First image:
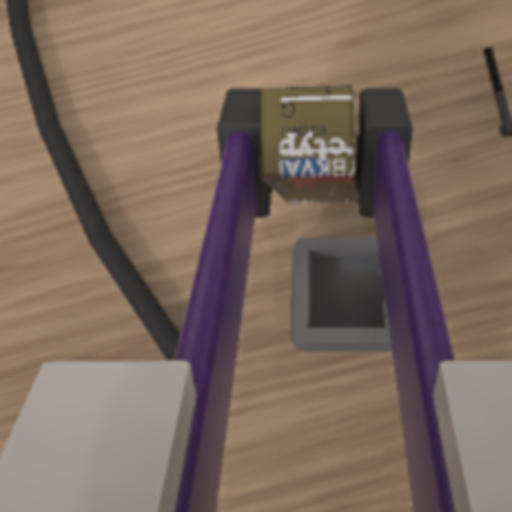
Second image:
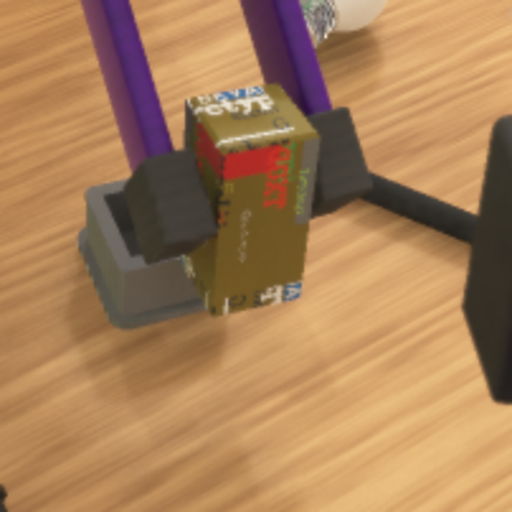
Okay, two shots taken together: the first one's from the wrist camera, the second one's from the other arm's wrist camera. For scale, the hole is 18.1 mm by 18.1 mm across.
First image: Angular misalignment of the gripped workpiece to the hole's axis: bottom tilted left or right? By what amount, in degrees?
Right, 2.5°
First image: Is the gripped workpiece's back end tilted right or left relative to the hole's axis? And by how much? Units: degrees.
Left, 2.5°
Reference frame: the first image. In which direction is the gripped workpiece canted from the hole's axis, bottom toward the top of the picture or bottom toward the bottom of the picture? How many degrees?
Up, 6.2°
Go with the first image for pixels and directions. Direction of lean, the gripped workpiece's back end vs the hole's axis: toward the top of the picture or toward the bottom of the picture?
Down
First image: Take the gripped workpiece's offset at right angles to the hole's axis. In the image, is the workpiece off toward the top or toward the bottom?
Top
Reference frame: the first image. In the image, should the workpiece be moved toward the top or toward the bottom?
Bottom
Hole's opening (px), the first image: (345, 288)
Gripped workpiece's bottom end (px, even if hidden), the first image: (322, 168)
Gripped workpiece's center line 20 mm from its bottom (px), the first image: (314, 149)
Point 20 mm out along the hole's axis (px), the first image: (346, 278)
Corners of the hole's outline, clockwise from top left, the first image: (308, 250), (382, 249), (385, 328), (307, 328)
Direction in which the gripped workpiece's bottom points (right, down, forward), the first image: [0.09, 0.21, 0.97]
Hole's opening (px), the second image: (160, 215)
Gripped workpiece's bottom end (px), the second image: (238, 281)
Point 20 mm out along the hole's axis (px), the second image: (162, 137)
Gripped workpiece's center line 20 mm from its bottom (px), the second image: (245, 190)
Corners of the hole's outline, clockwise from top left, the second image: (102, 195), (187, 176), (219, 236), (131, 257)
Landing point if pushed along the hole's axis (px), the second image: (235, 308)
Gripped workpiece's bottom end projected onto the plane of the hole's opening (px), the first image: (323, 177)
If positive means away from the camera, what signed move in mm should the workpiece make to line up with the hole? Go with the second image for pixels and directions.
+23.3 mm
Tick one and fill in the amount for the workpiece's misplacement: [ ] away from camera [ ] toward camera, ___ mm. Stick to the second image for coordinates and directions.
Toward camera, 23.3 mm
